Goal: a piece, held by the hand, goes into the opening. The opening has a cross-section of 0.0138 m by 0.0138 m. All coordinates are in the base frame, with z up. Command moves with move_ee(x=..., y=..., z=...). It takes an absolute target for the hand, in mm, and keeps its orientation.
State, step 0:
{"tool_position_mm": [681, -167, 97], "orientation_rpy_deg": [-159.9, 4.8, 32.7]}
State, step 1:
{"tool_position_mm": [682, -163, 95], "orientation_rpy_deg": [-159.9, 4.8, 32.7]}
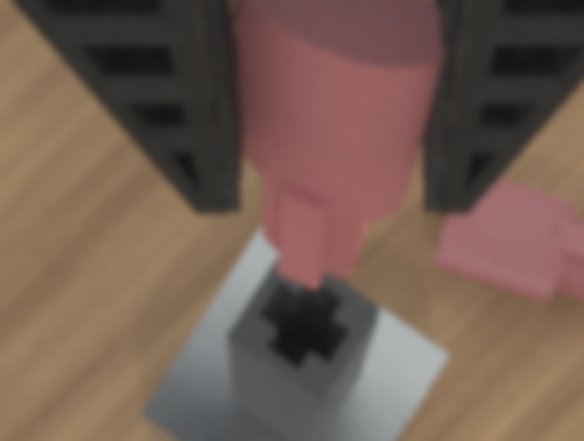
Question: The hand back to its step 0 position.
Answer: move_ee(x=681, y=-167, z=97)
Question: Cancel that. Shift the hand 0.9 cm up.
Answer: move_ee(x=682, y=-163, z=104)
